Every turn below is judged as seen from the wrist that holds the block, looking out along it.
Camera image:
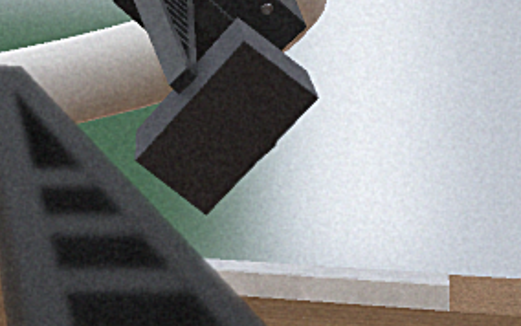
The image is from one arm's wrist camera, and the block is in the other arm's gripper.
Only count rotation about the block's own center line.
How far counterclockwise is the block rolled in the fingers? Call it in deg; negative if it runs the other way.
-4
